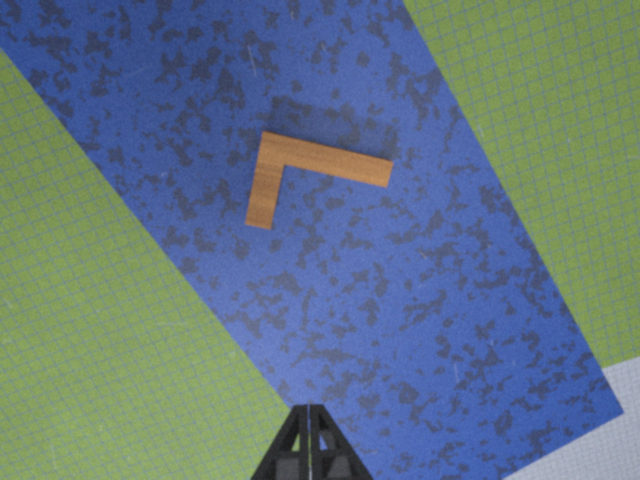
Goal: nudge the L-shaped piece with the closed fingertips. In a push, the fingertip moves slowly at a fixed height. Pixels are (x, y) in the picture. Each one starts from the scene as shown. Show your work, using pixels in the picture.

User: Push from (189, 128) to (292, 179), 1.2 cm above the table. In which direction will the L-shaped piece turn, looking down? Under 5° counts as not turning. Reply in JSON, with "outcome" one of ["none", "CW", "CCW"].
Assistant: Center of mass: (304, 170)
Looking along the push, its line passes 0.8 cm right of the center of mass.
Pushing on the right turns it counterclockwise.
Answer: {"outcome": "CCW"}

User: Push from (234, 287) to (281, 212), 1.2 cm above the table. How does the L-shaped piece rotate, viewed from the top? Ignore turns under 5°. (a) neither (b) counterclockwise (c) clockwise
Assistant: Center of mass: (304, 170)
Looking along the push, its line passes 0.1 cm right of the center of mass.
That leaves almost no lever to turn it.
Answer: a
